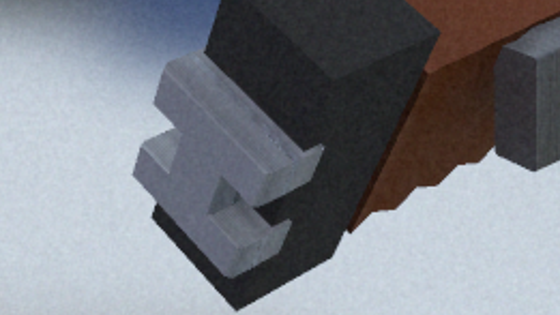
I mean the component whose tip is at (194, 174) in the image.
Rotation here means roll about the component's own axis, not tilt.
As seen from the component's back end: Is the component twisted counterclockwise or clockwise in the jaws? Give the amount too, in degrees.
counterclockwise, 26°

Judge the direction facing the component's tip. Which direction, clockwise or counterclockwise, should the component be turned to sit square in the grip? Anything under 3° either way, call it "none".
counterclockwise
